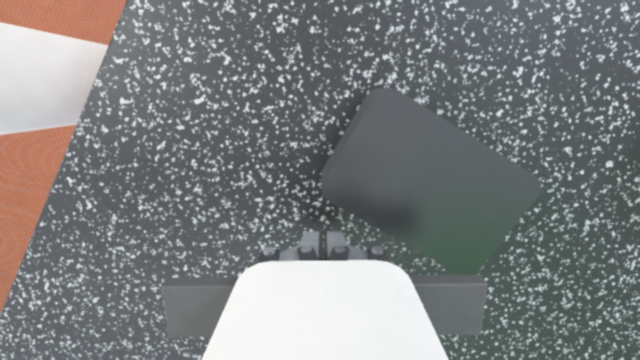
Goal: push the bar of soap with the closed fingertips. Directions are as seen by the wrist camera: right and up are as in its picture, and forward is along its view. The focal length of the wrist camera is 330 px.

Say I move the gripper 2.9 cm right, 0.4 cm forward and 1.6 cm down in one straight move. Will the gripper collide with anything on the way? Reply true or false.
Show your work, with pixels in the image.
Path of the gripper's tip: (323, 240) to (381, 272)
Height above the table: 1.2 cm to 1.2 cm
Nothing is in the way.
Answer: false

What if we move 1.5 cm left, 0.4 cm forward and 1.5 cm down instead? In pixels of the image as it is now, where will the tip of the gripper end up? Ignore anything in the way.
(291, 270)
